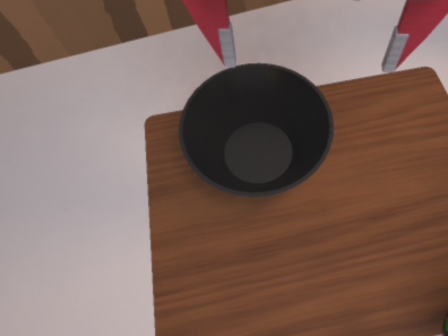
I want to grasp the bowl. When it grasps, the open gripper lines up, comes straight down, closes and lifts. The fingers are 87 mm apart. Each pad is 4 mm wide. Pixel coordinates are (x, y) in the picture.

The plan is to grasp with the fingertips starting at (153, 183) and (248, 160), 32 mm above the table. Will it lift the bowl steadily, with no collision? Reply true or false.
false
